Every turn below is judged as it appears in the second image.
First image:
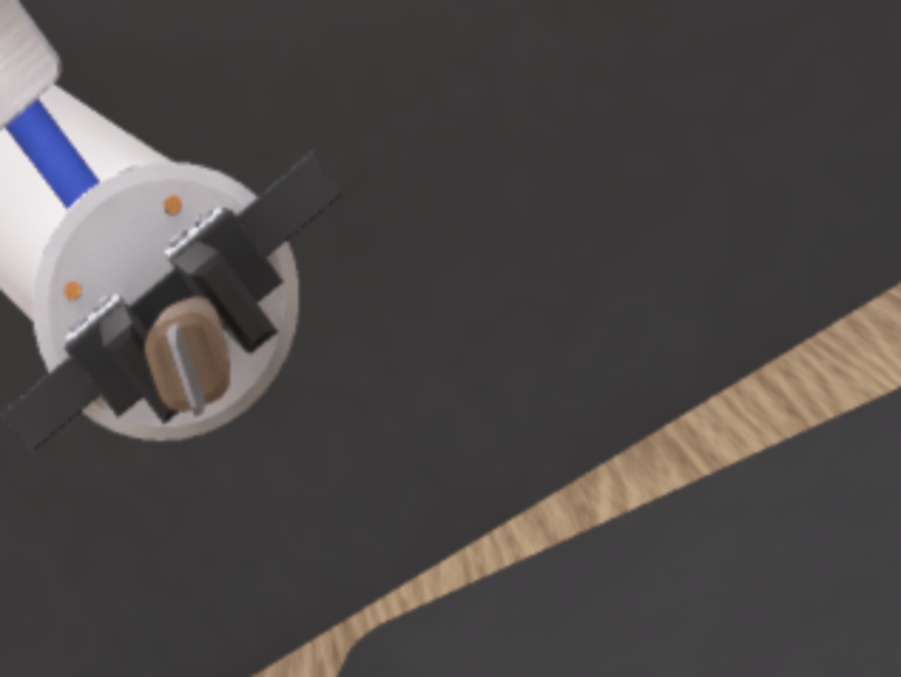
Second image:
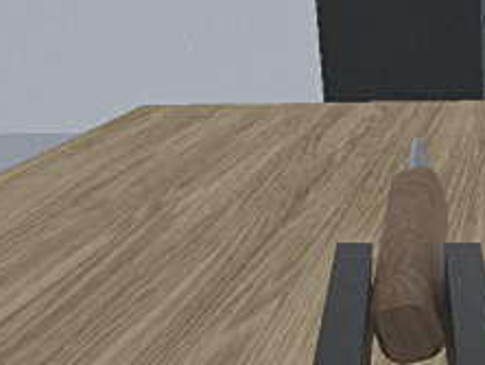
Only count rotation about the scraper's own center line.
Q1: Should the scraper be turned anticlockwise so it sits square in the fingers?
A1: No
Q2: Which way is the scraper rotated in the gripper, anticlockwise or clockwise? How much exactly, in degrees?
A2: Anticlockwise, 19°
